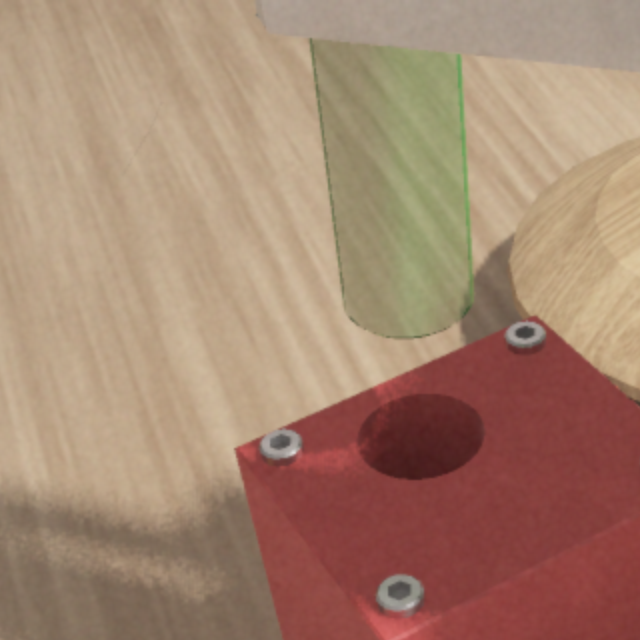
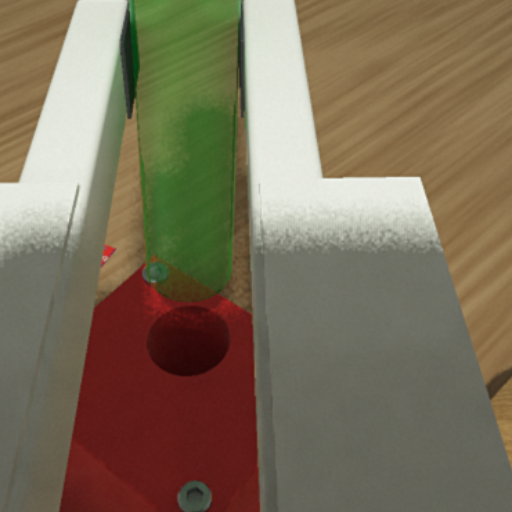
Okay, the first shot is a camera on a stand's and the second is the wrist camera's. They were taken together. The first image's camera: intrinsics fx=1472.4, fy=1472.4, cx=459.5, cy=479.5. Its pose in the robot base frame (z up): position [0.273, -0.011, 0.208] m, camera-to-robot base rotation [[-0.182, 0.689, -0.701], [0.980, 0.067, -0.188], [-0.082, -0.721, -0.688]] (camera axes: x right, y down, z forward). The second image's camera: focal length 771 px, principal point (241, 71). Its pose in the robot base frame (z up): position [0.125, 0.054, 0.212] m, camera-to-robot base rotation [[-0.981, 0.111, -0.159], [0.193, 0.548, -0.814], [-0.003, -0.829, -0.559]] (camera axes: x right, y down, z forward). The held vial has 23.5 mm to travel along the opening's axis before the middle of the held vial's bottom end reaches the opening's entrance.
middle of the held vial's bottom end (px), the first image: (409, 303)
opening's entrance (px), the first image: (420, 435)
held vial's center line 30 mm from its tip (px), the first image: (391, 105)
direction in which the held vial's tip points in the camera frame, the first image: [0.05, 0.74, 0.67]
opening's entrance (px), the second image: (188, 339)
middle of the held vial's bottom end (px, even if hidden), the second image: (189, 269)
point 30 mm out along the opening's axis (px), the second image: (182, 247)
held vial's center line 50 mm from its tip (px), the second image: (186, 76)
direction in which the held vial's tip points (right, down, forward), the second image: [-0.03, 0.82, 0.57]
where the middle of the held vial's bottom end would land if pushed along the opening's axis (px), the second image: (193, 340)
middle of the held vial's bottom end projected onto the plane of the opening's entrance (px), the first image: (426, 430)
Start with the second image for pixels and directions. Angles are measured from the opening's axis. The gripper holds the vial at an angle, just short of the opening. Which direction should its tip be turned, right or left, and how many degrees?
Right, 2 degrees
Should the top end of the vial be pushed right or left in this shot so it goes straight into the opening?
Left.
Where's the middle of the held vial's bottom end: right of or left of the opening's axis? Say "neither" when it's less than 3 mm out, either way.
neither
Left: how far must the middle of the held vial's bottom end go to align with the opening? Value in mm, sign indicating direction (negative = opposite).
1.1
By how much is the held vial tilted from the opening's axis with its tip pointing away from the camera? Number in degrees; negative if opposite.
1
